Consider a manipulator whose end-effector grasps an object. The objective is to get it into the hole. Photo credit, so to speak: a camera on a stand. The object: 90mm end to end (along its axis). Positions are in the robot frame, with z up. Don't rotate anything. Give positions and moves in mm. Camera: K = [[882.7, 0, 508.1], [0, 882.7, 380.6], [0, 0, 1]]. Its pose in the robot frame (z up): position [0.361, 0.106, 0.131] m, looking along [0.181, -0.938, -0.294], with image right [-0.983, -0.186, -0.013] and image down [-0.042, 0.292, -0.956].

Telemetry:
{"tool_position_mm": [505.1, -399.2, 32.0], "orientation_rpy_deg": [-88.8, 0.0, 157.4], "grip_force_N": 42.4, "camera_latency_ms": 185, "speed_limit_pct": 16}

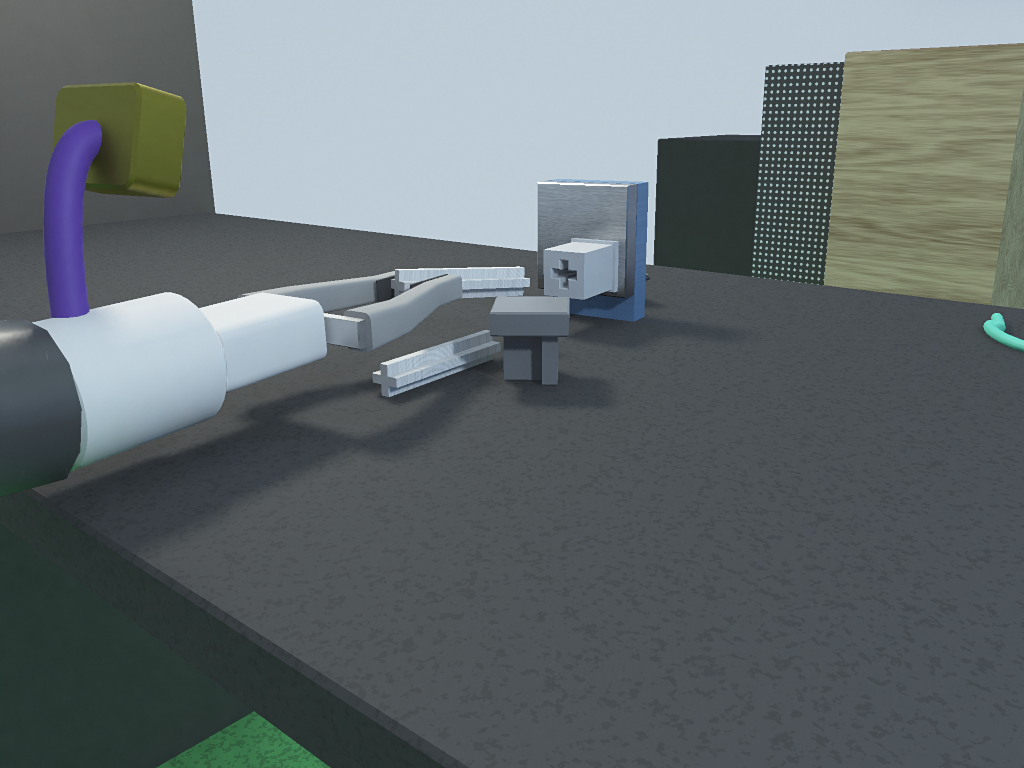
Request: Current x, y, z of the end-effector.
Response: [505.1, -399.2, 32.0]

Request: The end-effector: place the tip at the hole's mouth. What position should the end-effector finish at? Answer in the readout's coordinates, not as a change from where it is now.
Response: [481.1, -424.0, 32.3]
